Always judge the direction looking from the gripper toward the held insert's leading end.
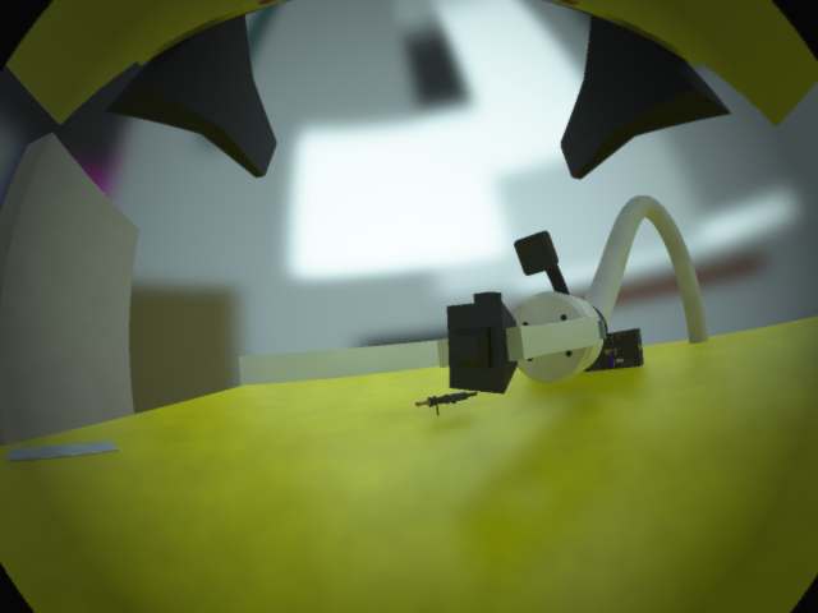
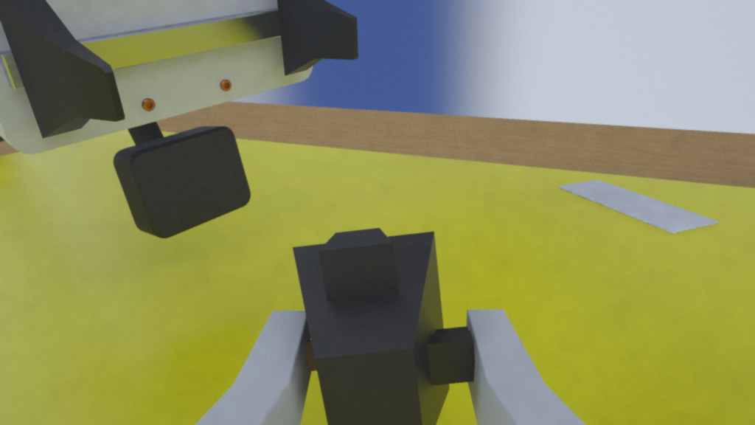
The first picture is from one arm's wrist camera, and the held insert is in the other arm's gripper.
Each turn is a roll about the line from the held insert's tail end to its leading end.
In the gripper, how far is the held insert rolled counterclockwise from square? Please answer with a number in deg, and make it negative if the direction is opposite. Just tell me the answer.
+6
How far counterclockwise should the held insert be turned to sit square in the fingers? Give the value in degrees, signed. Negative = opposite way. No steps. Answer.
-6
